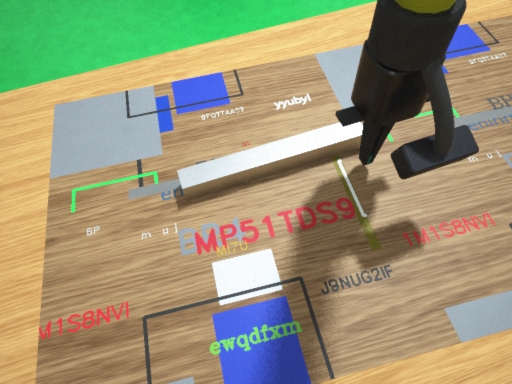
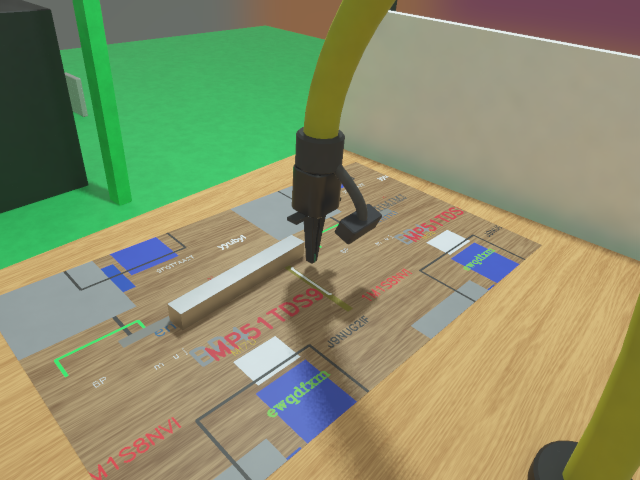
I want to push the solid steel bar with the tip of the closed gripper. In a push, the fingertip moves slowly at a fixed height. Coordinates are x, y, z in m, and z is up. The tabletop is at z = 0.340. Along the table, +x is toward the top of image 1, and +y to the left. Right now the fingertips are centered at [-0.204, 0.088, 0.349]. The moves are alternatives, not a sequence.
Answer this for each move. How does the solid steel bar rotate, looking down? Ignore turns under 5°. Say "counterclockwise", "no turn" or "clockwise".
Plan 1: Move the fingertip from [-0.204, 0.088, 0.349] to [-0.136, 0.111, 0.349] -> counterclockwise
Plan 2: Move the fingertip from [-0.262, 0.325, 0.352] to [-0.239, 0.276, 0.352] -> no turn
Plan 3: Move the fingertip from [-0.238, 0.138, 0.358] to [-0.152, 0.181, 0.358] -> counterclockwise
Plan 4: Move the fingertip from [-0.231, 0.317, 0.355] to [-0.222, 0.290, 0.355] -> no turn
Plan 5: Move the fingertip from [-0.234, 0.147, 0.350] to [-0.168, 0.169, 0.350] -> counterclockwise
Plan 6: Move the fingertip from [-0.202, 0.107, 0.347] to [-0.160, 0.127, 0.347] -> counterclockwise
